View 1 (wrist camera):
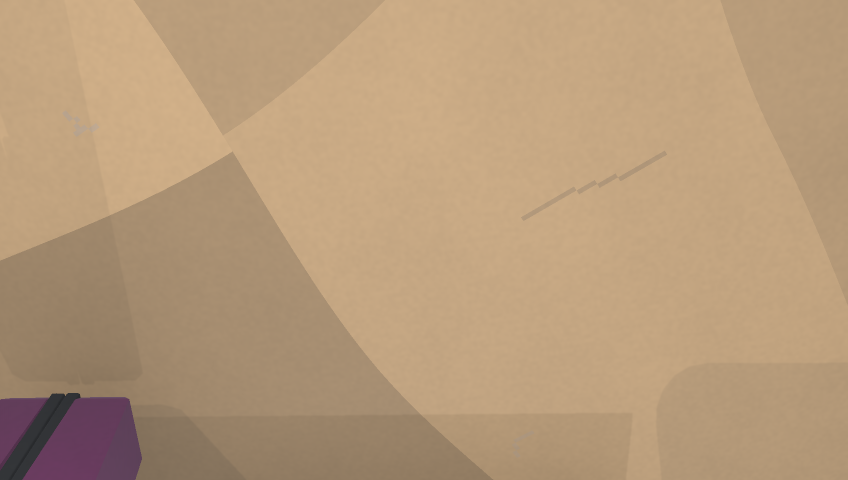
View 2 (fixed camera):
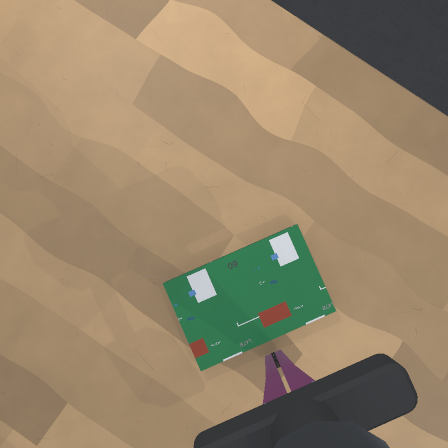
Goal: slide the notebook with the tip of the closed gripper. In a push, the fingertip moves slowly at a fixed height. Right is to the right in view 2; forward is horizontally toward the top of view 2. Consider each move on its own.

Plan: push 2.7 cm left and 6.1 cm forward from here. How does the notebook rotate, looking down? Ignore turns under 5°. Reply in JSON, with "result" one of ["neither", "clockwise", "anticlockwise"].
{"result": "neither"}

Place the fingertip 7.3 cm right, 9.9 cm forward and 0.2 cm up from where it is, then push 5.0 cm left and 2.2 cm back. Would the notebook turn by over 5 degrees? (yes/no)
no

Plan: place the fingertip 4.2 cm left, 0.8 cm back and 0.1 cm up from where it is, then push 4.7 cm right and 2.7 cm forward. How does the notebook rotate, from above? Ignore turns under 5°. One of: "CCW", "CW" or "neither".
neither
